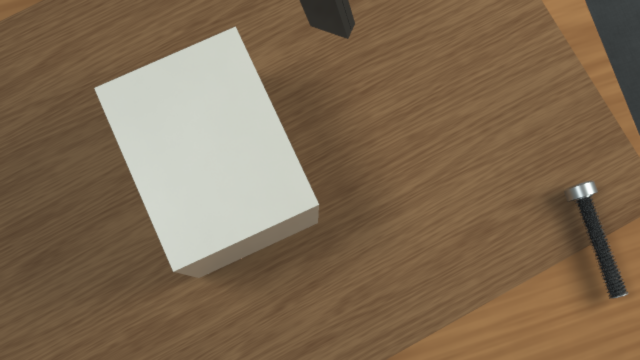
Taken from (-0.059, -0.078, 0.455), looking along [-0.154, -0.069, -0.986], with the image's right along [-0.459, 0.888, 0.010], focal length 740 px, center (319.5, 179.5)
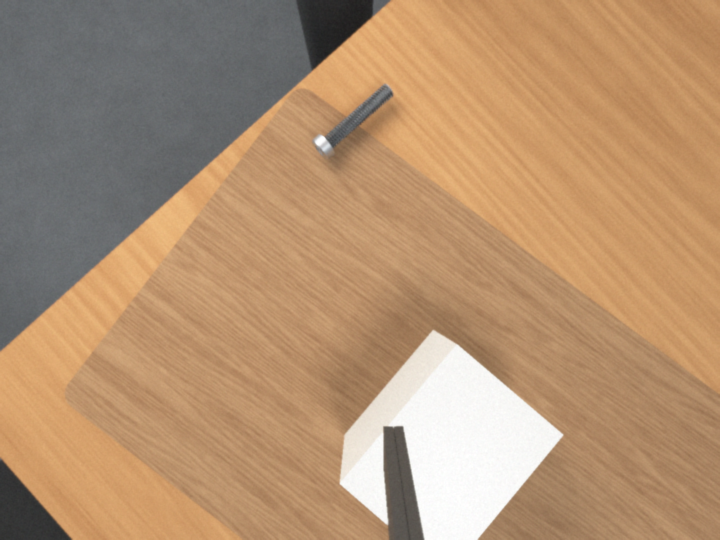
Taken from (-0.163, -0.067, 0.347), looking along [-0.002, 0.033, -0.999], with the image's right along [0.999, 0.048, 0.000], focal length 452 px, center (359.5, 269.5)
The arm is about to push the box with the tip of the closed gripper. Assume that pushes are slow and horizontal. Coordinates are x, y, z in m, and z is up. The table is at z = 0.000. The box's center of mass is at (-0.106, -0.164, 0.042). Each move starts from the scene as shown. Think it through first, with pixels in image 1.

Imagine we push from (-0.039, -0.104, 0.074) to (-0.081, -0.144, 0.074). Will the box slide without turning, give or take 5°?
Center of mass: (215, 161)
Path: (248, 316) to (220, 207)
Looking along the push, its line passes 0.002 m left of the center of mass.
That leaves almost no lever to turn it.
Answer: Yes

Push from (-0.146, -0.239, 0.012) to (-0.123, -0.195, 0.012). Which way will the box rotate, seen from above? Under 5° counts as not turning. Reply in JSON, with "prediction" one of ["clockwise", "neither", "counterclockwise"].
Center of mass: (215, 161)
Path: (147, 59) to (191, 123)
Looking along the push, its line passes 0.001 m left of the center of mass.
That leaves almost no lever to turn it.
Answer: {"prediction": "neither"}

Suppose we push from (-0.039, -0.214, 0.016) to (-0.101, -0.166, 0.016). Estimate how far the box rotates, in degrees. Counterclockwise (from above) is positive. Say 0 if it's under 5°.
Center of mass: (215, 161)
Path: (92, 229) to (214, 174)
Looking along the push, its line passes 0.001 m right of the center of mass.
That leaves almost no lever to turn it.
Answer: 0
